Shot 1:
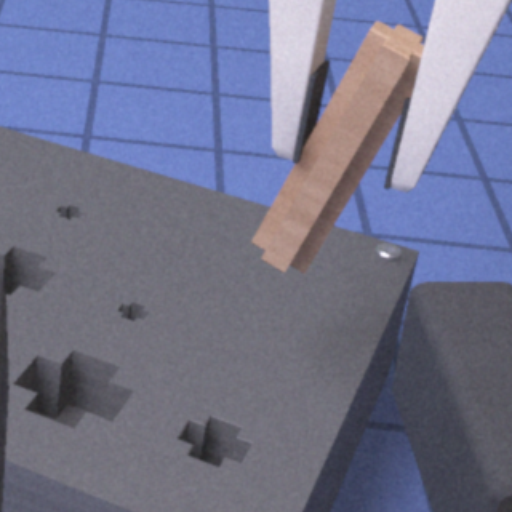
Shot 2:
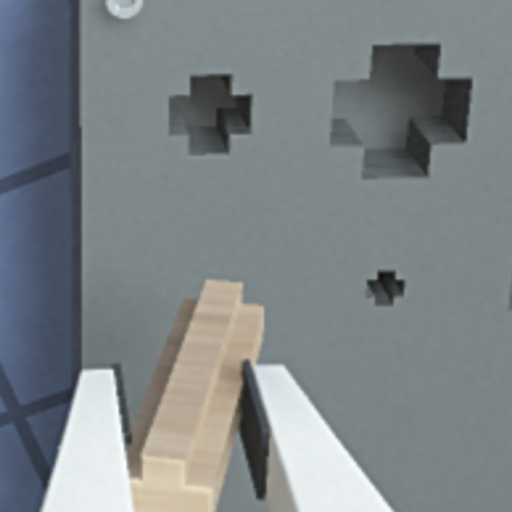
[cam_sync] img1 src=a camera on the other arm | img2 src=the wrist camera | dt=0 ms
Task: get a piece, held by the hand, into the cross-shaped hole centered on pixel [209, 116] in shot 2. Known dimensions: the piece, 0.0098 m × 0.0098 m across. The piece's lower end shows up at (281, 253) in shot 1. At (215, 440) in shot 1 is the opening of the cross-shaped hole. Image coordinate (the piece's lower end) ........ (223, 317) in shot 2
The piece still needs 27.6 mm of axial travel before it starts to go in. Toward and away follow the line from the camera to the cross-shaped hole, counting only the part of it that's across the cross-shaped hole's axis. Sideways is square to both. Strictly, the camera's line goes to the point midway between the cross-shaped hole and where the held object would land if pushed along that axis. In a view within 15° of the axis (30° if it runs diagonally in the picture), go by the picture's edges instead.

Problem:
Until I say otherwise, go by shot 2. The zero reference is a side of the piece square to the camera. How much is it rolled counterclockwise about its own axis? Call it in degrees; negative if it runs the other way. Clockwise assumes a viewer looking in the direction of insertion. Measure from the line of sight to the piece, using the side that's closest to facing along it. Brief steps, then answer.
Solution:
Across its tip, its midline runs from (183, 313) to (264, 321)
Square to the camera, that would run from (184, 304) to (262, 330)
So it's rolled about 14° counterclockwise
So: +14

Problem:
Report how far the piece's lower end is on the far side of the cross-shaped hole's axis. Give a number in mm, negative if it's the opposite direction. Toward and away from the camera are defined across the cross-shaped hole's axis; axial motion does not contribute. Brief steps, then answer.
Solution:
Shot 2: tip at (223, 317), cross-shaped hole at (209, 116)
Shot 1: tip at (281, 253), cross-shaped hole at (215, 440)
Let g be the gap along the axis, d the offset away from shot 2's camera, and s the offset to the right in shot 2
s ≈ -7.3 mm
In shot 2 it looks 22.7 mm out along the axis: 0.32 g + 0.94 d + 0.05 s = 22.7
In shot 1 it looks 31.3 mm out along the axis: 0.76 g + 0.64 d - 0.09 s = 31.3
Solving: g = 27.6 mm, d = 15.2 mm
So: +15.2

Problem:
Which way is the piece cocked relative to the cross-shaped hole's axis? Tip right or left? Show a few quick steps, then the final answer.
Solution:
Tip at (223, 317)
30 mm back along its center line: (181, 442)
If it were straight, that would be at (263, 438)
The difference has a component of 78.0 px left
At about 9.67 px/mm, that's 78.0 / 9.67 = 8.1 mm
Its back end leans asin(8.1 / 30) = 16° that way, so its tip points right
So: Right

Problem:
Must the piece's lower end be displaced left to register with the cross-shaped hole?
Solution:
No

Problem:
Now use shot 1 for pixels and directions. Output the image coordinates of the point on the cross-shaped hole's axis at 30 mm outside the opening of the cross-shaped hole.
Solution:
(241, 288)

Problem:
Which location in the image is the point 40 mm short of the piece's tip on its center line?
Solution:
(398, 49)

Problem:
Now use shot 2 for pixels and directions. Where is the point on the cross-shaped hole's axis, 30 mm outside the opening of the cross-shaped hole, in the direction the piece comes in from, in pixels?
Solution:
(243, 194)

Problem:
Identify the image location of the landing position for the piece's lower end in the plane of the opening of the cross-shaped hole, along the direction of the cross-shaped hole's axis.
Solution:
(195, 233)

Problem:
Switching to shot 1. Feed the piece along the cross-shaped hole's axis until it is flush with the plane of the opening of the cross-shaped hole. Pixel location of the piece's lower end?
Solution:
(255, 387)

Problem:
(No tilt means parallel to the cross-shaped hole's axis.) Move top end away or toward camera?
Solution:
away

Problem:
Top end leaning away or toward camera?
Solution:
toward
